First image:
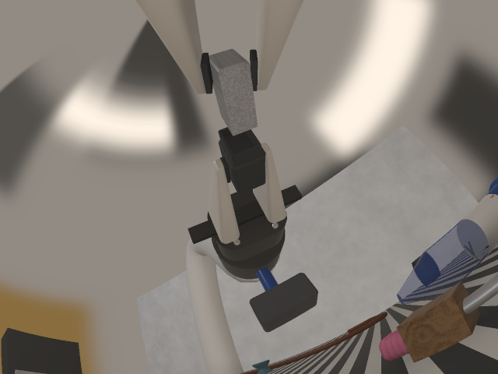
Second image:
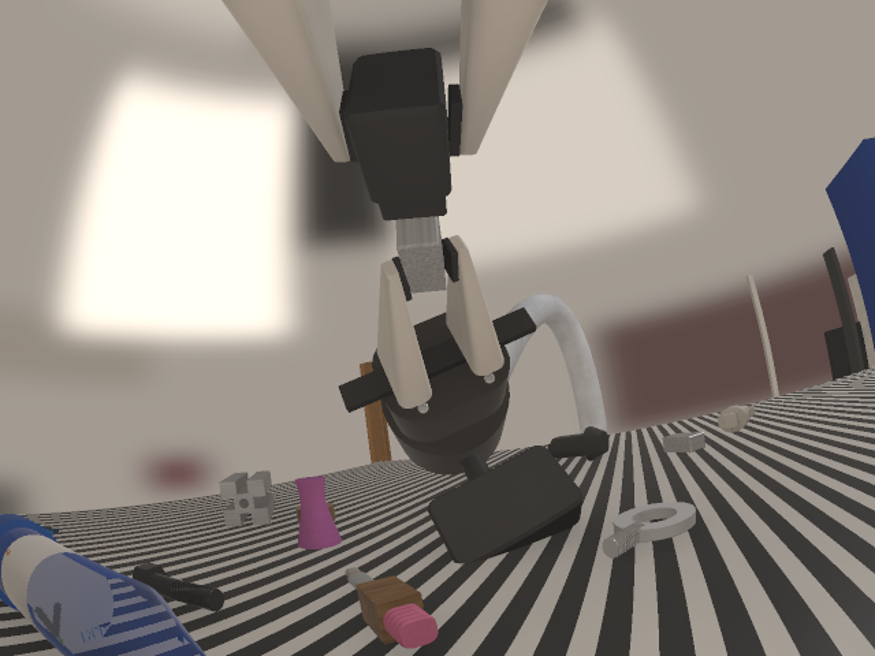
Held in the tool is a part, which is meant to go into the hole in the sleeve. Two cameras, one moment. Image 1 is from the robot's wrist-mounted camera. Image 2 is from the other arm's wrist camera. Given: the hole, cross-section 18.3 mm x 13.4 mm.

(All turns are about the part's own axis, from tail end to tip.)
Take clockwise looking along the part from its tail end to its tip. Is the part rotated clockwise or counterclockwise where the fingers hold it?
Counterclockwise
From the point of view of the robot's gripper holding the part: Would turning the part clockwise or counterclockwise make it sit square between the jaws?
Clockwise
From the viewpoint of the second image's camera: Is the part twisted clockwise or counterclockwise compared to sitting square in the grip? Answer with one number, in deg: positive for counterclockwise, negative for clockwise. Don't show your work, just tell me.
-21
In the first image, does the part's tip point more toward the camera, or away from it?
Away
